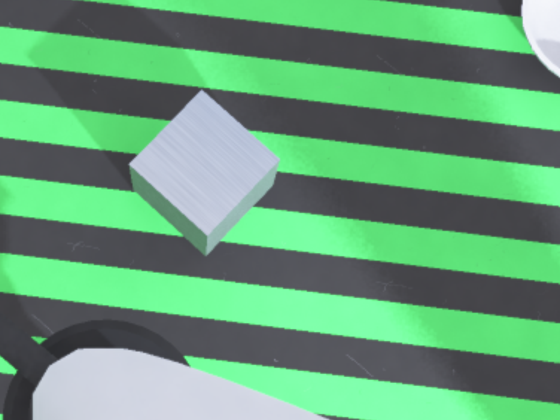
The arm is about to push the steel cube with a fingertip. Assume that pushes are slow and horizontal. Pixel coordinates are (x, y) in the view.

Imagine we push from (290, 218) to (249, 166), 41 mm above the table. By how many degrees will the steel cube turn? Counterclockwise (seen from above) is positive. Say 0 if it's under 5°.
13

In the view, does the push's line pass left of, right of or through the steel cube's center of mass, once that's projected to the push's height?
Right of it
